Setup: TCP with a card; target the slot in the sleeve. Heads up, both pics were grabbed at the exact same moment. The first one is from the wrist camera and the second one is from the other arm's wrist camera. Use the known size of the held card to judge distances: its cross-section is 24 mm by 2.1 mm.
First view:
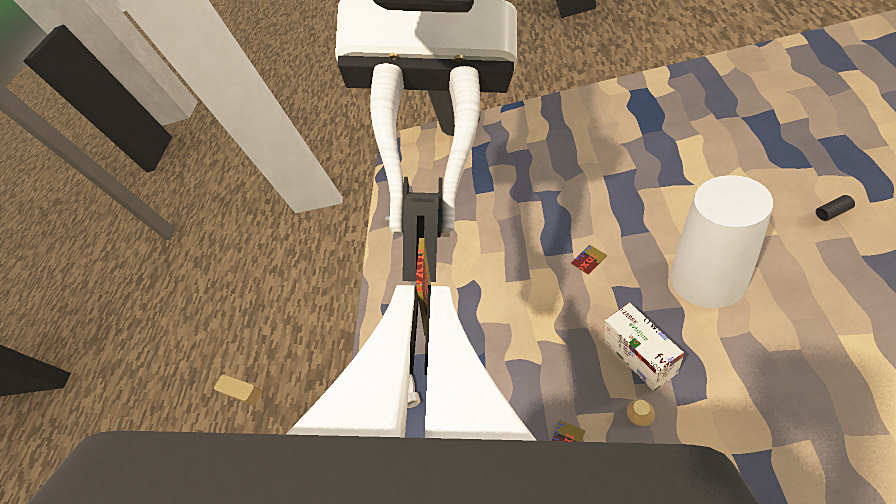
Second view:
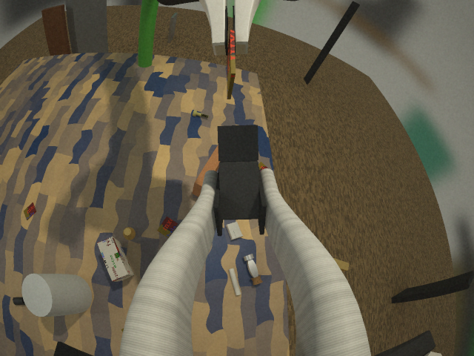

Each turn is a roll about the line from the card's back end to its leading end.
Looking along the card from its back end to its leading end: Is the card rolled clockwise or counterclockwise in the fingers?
Counterclockwise
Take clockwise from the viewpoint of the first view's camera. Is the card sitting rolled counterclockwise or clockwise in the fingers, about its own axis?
Counterclockwise
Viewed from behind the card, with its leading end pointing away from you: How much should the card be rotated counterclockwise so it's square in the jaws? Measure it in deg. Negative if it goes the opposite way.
-8
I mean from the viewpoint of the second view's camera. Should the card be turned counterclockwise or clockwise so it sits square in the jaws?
Counterclockwise
